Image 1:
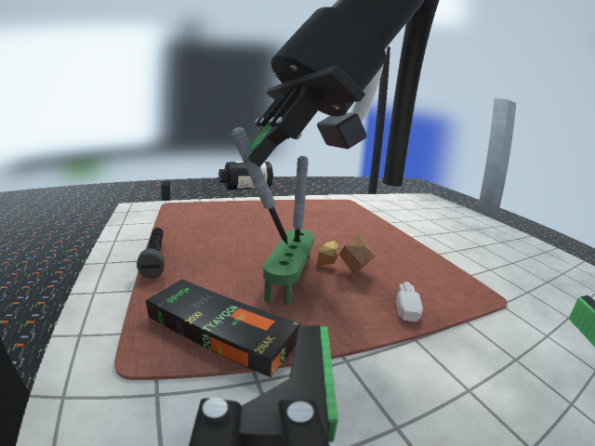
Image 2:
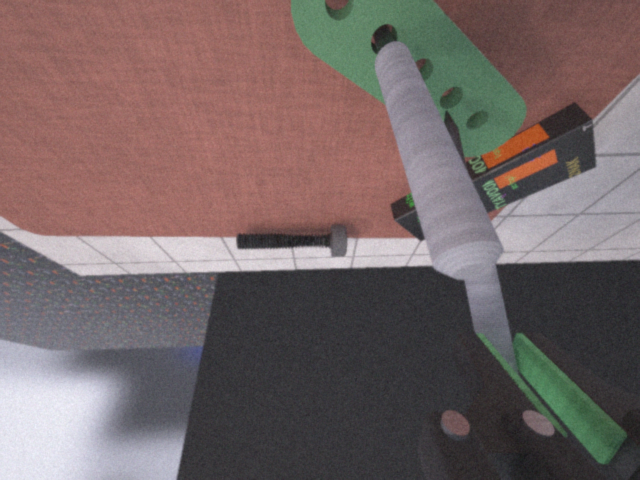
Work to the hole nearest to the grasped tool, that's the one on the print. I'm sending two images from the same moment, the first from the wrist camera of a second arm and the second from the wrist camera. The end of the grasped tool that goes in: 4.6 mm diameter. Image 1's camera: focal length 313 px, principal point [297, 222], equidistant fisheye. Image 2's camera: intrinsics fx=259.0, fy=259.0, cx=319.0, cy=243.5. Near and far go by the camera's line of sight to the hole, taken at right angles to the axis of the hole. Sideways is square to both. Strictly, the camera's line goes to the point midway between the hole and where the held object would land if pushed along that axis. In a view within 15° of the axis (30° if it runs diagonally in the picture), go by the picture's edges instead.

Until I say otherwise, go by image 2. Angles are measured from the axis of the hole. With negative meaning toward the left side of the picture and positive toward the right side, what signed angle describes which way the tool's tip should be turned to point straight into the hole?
-13°
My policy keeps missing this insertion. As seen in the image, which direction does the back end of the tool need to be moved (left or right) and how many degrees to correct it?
Right, 13 degrees
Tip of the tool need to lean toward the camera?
No
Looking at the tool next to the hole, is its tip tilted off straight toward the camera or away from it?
Its tip is tilted off toward the camera.
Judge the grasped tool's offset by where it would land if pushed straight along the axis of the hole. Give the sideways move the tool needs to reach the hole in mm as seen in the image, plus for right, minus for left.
+2.8 mm
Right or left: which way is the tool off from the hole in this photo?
It's off to the left.
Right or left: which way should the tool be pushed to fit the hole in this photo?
It should be pushed to the right.
